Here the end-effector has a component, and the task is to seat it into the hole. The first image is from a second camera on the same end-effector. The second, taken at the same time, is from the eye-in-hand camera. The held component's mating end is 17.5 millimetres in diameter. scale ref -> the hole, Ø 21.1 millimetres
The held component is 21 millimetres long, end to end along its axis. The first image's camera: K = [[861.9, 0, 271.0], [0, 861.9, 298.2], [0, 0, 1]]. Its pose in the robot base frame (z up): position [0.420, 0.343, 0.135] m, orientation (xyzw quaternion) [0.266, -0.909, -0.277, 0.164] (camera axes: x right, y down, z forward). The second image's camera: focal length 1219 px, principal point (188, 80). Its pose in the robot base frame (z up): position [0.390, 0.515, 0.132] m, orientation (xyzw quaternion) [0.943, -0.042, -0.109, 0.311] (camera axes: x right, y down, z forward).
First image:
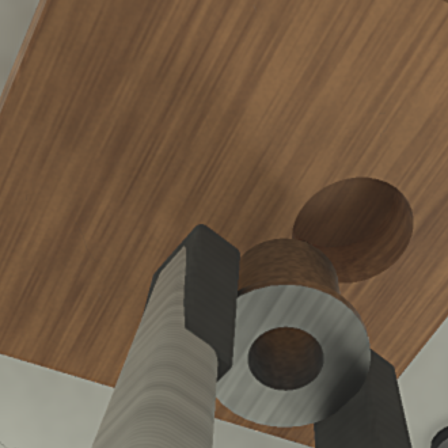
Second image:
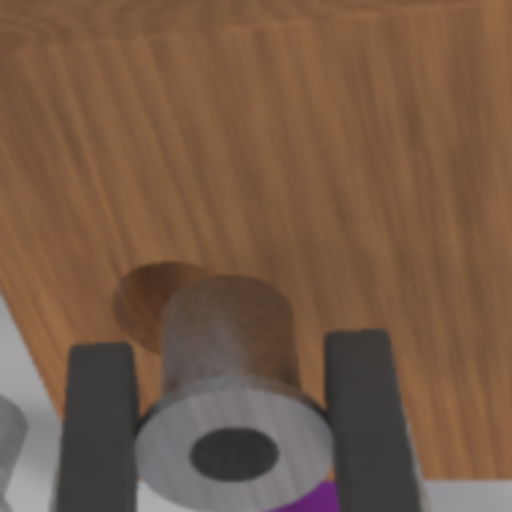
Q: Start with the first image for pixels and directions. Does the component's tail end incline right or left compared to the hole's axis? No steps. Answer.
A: Left

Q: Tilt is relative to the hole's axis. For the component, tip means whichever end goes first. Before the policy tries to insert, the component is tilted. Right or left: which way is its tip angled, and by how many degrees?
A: Right, 6 degrees

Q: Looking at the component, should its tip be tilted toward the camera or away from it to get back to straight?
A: toward

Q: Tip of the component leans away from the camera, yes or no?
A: Yes

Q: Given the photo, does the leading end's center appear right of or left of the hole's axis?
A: Left

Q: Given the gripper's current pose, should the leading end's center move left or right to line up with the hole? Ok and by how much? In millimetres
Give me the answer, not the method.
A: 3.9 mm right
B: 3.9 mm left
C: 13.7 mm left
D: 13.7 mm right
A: D
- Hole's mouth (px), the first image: (353, 232)
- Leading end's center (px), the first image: (283, 287)
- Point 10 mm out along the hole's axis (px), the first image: (367, 265)
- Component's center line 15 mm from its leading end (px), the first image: (285, 337)
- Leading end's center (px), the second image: (227, 321)
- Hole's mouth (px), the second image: (182, 314)
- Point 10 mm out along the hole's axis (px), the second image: (169, 368)
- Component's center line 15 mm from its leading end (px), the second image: (232, 415)
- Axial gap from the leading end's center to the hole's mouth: 10.3 mm
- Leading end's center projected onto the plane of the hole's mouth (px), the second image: (238, 265)
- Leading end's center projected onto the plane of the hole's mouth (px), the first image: (274, 252)
